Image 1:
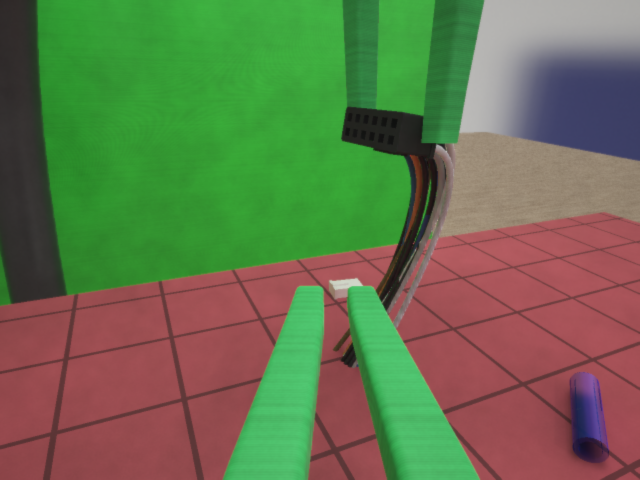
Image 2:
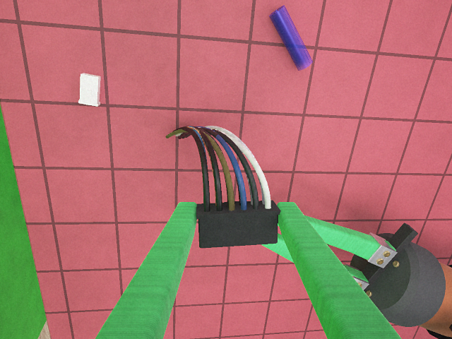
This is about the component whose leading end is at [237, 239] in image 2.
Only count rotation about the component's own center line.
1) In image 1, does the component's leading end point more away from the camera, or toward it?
Toward
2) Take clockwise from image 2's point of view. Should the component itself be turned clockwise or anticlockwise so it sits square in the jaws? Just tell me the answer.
Clockwise
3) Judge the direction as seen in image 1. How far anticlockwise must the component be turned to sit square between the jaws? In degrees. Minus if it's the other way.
6
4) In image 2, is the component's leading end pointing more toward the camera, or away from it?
Away
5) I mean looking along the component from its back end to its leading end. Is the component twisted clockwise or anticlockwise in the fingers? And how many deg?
Anticlockwise, 6°
